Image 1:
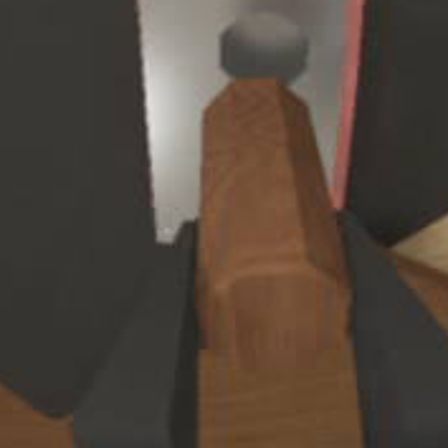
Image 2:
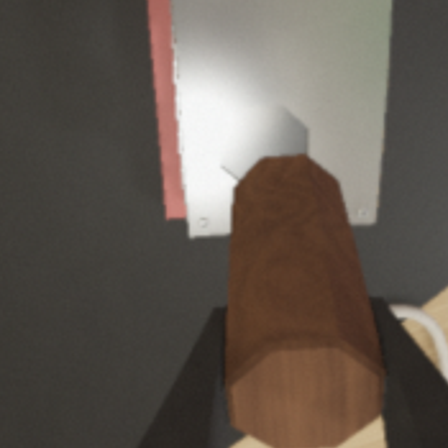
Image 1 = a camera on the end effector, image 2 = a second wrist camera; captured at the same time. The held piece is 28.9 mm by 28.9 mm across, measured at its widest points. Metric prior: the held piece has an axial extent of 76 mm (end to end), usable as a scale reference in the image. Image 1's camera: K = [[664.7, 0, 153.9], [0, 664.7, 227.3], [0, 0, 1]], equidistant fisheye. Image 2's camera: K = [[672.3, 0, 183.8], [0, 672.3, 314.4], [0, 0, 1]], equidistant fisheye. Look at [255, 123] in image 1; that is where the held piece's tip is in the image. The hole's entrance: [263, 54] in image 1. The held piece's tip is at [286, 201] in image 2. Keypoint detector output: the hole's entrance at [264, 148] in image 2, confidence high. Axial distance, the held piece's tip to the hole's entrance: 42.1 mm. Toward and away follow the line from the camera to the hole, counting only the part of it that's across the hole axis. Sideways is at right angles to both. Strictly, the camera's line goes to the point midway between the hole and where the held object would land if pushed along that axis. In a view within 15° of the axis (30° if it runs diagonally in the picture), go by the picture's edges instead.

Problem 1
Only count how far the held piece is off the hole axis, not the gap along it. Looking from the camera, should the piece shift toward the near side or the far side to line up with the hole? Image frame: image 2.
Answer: Far side
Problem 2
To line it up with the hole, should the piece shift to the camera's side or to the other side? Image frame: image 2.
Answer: the other side
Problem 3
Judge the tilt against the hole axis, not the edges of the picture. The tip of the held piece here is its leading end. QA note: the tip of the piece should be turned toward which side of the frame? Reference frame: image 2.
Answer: Left
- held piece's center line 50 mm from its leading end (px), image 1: [267, 237]
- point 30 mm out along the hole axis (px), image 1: [256, 94]
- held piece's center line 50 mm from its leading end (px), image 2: [298, 314]
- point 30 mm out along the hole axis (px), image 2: [280, 190]
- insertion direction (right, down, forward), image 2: [-0.06, -0.62, 0.78]
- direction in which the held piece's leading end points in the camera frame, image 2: [0.07, -0.62, 0.78]
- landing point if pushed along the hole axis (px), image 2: [262, 140]
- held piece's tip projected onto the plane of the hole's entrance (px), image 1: [265, 63]
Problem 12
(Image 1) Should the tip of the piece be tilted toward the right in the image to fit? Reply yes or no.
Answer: yes
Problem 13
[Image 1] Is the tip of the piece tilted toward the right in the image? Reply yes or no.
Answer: no
